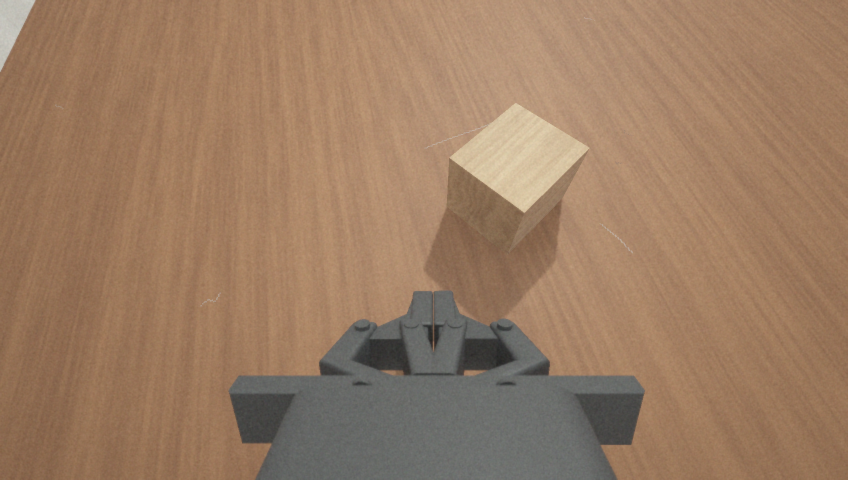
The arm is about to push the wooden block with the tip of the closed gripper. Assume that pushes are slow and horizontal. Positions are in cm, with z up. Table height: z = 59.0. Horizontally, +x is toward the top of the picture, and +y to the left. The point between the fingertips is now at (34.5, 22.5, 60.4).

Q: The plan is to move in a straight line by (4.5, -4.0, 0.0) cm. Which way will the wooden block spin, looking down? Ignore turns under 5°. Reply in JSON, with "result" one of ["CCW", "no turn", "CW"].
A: {"result": "CCW"}

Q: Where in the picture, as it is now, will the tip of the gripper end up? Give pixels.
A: (526, 205)
